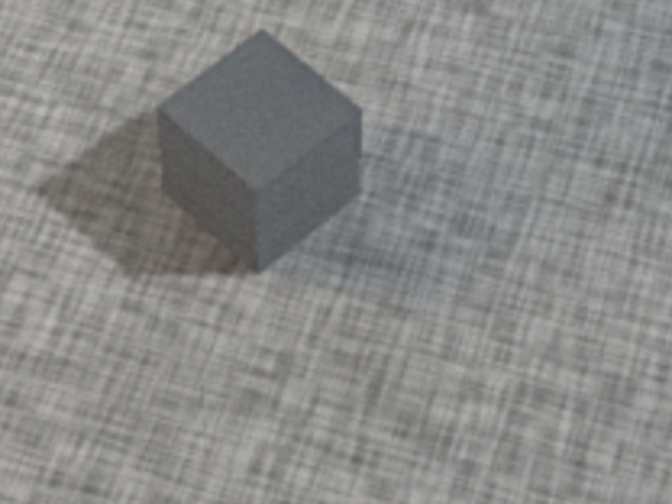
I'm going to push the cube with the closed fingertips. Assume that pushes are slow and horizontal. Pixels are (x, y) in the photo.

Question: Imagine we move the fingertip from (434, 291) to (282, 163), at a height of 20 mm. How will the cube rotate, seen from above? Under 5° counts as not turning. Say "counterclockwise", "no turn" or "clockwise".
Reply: no turn
